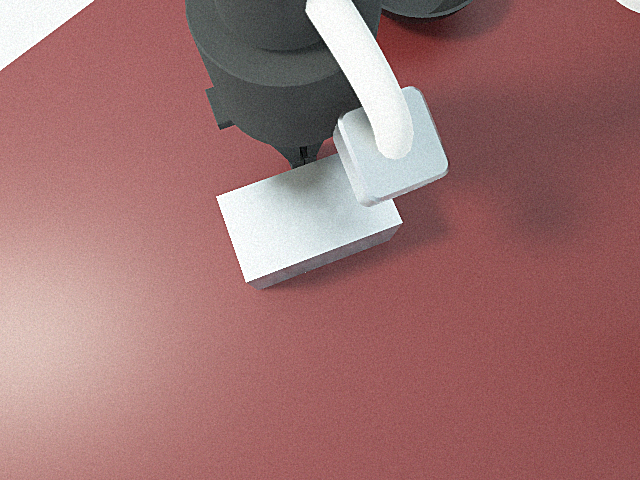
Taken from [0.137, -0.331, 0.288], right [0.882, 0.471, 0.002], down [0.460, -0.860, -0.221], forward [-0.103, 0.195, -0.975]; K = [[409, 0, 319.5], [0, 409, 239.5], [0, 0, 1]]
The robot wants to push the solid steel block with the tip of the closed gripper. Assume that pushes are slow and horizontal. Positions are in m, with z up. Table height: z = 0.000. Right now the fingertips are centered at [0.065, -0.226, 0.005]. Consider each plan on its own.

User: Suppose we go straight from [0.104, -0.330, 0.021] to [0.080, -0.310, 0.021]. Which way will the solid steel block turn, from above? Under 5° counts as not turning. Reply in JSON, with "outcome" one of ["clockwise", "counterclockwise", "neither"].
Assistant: {"outcome": "clockwise"}

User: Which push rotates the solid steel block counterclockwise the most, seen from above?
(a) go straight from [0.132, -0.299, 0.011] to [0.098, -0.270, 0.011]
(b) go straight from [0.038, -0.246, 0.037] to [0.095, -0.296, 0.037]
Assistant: (b)

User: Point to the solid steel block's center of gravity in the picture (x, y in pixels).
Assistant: [309, 220]

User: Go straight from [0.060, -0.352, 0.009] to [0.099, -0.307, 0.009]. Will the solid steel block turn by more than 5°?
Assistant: Yes

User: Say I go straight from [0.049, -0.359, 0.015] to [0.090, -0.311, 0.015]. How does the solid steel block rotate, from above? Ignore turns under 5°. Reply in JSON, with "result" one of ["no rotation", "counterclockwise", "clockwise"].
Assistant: {"result": "counterclockwise"}
